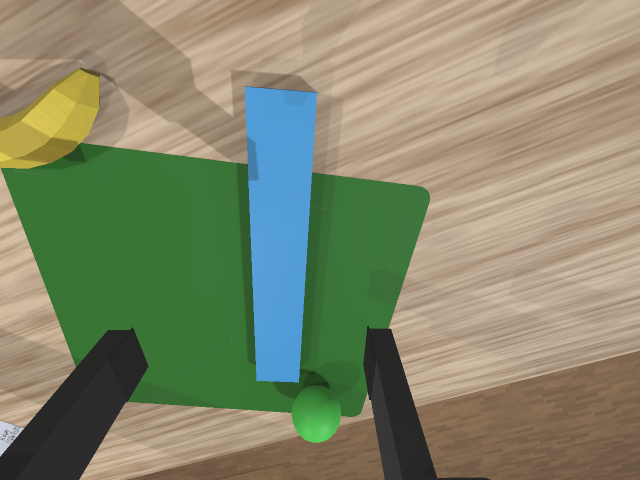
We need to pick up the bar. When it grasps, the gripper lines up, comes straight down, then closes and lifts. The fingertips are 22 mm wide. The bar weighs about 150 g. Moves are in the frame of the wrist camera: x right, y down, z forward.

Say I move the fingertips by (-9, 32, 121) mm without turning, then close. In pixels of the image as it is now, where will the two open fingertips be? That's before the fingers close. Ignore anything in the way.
(220, 331) and (331, 330)

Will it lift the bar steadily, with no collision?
No

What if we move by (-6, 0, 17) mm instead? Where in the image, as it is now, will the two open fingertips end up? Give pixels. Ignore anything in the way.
(150, 334) and (345, 332)

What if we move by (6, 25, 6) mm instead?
(164, 401) and (376, 399)

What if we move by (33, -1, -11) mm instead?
(212, 356) and (456, 354)

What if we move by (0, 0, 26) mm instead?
(173, 328) and (357, 327)

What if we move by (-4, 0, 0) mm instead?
(131, 347) and (355, 346)

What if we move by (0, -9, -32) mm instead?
(76, 355) and (381, 353)

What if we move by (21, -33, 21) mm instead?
(212, 263) and (402, 263)

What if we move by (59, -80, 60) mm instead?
(297, 181) and (445, 181)
